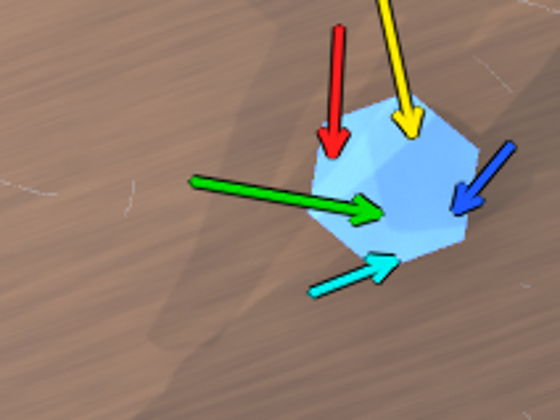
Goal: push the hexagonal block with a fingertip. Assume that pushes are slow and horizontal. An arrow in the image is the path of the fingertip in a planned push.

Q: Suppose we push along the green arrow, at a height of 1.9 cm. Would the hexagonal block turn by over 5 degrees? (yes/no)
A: yes
